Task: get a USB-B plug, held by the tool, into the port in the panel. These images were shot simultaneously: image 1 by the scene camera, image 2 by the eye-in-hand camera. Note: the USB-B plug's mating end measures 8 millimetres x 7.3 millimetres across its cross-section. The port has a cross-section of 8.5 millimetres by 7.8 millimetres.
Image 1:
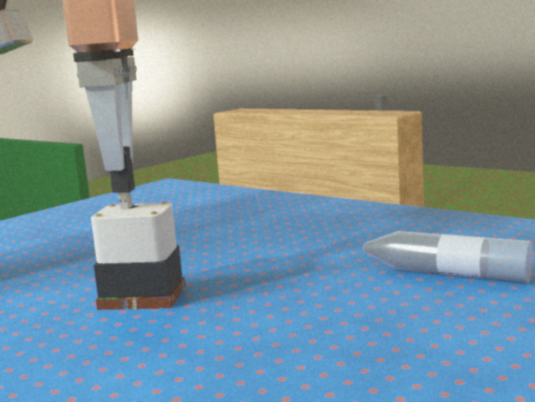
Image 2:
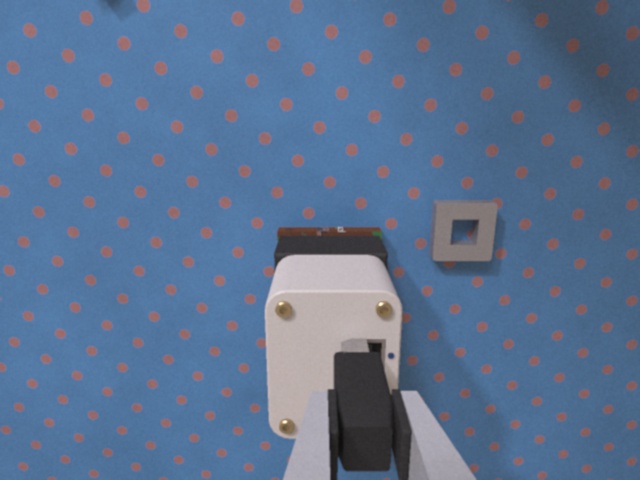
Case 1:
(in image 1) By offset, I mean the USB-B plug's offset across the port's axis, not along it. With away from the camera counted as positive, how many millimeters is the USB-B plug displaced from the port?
-3.6 mm

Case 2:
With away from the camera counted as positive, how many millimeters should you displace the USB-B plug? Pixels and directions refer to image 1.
3.6 mm

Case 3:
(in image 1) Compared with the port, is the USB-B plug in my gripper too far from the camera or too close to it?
It's too close to the camera.

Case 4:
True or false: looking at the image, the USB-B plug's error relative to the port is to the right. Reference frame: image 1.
False
